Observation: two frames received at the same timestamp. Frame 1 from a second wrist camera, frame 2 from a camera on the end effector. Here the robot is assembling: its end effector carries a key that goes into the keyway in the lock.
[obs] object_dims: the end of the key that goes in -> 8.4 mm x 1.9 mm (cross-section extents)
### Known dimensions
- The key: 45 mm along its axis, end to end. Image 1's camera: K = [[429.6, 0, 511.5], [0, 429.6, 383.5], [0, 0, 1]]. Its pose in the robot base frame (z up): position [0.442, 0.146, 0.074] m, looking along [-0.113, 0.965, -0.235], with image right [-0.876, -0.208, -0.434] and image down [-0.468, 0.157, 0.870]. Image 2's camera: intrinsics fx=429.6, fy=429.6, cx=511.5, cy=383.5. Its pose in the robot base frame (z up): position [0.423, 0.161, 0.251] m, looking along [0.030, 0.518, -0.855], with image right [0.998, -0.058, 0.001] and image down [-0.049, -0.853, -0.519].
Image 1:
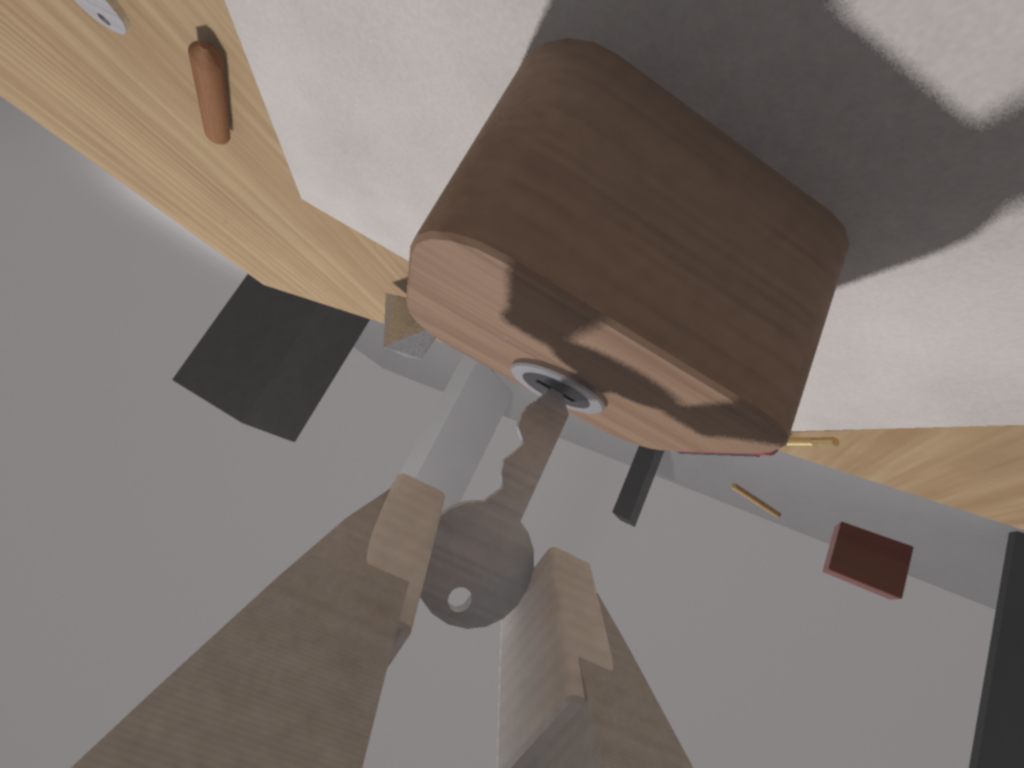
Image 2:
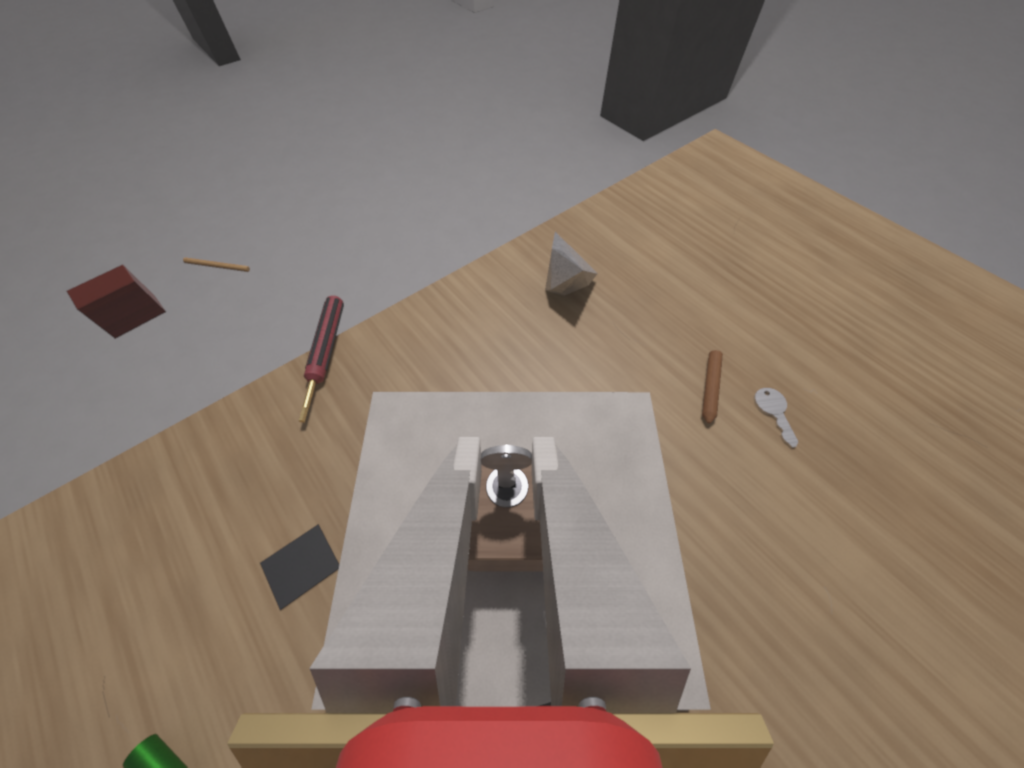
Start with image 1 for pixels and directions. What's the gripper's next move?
It's lined up and straight, so push it straight in.
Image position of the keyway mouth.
(555, 390)
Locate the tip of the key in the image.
(555, 391)
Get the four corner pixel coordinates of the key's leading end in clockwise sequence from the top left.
(548, 388), (551, 387), (562, 393), (559, 394)
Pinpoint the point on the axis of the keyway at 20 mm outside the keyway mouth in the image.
(511, 485)
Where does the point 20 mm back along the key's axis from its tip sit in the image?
(510, 485)
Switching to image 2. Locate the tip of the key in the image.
(507, 485)
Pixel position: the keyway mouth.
(507, 485)
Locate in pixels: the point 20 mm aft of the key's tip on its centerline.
(506, 471)
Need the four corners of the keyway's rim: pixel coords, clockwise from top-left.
(497, 483), (516, 483), (516, 488), (497, 488)
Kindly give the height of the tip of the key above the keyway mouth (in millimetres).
0.2
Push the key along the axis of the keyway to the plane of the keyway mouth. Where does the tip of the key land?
(507, 485)
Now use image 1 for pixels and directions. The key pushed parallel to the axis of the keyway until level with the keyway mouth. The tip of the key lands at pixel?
(555, 390)
